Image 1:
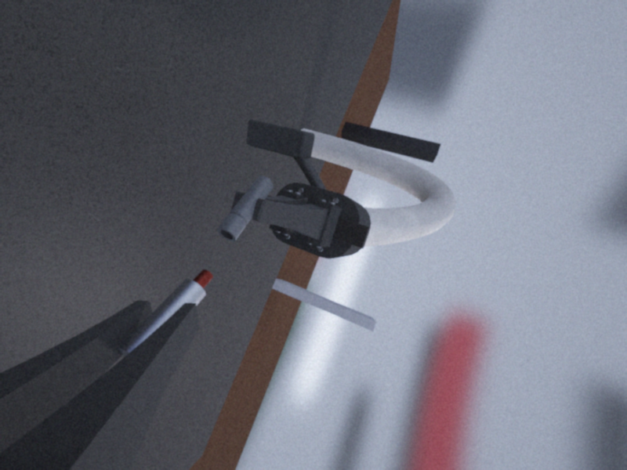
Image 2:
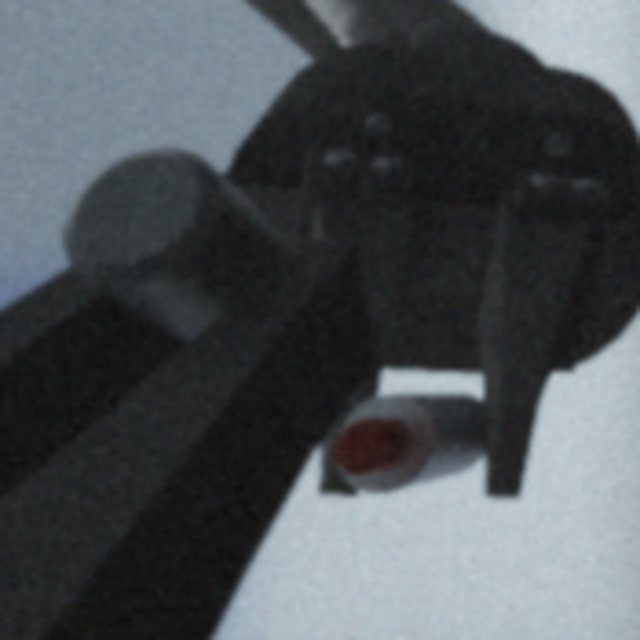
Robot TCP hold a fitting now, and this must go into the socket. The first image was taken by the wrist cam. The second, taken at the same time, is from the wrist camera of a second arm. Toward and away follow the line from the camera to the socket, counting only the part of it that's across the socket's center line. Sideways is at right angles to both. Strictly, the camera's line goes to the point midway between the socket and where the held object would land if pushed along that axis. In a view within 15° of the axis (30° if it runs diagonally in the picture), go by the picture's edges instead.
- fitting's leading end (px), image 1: [207, 273]
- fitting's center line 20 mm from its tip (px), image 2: [411, 439]
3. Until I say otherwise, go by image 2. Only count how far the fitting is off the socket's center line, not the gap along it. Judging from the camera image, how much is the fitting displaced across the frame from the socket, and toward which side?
1.5 mm toward the left
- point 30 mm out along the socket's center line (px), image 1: [188, 284]
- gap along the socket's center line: 20.8 mm
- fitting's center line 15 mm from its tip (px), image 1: [185, 298]
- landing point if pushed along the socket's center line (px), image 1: [231, 240]
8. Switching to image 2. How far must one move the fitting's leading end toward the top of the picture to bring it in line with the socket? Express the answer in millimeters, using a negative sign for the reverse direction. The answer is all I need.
4.6
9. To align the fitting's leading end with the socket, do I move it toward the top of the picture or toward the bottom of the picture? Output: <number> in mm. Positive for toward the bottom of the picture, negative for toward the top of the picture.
-4.6
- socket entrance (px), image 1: [226, 234]
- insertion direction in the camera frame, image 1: [0.38, -0.75, 0.55]
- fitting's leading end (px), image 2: [362, 447]
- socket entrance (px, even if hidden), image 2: [327, 359]
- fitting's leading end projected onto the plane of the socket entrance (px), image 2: [299, 405]
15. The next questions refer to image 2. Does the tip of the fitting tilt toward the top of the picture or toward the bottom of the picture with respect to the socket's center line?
down
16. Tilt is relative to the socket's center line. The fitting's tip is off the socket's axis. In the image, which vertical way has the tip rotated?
Down
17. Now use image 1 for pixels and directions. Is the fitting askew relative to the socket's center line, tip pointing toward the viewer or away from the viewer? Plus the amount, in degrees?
12 deg away
